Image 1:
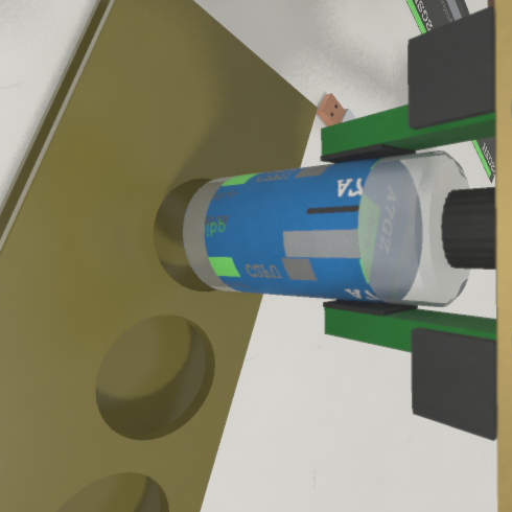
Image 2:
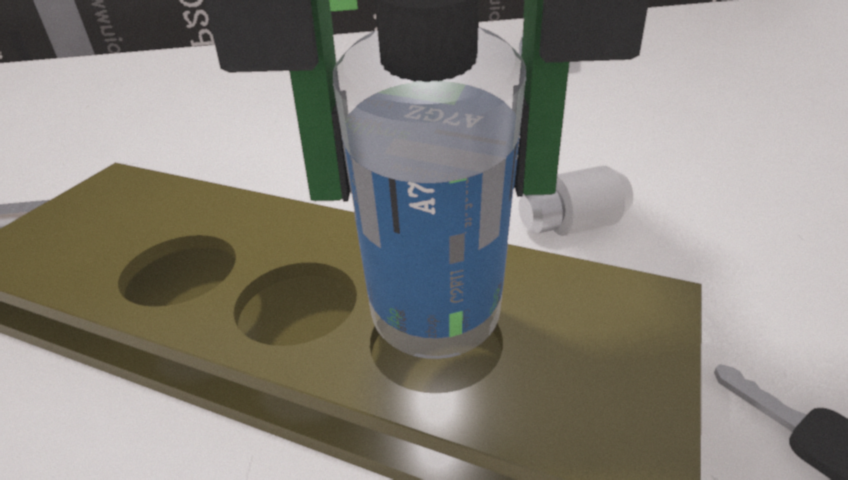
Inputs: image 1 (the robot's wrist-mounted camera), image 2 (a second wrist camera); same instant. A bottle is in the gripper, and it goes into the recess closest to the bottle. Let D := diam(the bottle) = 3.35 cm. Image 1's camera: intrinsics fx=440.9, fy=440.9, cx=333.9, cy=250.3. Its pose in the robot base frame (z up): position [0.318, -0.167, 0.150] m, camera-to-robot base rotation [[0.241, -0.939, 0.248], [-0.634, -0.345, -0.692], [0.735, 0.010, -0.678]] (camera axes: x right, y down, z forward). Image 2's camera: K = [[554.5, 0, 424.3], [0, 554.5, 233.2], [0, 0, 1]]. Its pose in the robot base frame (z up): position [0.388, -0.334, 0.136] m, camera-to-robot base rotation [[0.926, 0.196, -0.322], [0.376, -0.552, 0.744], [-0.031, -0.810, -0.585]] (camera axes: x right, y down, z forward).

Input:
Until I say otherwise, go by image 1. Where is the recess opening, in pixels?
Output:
(208, 235)
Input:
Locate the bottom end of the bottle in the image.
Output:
(225, 234)
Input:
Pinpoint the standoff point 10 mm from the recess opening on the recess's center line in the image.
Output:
(226, 234)
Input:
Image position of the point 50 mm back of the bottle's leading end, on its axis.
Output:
(371, 231)
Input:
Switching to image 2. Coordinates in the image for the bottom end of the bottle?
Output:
(435, 307)
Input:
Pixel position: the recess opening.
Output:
(436, 339)
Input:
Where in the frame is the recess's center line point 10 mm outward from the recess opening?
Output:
(435, 312)
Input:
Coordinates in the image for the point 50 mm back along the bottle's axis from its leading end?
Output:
(431, 152)
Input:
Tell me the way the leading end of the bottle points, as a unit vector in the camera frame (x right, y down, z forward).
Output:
[0.03, 0.71, 0.71]
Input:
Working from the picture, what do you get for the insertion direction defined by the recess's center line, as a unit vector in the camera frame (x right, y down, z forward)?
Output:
[0.03, 0.81, 0.58]
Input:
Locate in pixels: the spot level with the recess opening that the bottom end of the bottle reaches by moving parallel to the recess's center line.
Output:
(436, 336)
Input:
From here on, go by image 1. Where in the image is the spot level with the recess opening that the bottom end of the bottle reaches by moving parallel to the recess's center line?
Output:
(205, 235)
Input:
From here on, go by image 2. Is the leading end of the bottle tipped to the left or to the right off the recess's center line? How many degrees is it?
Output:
0 deg
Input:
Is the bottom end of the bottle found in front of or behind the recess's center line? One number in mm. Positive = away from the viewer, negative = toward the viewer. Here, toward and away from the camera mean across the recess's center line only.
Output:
1.0
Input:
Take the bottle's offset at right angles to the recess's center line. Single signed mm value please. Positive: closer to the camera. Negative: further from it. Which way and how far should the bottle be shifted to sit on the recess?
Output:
1.0
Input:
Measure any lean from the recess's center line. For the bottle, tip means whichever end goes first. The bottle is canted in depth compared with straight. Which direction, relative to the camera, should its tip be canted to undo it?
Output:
Toward the camera
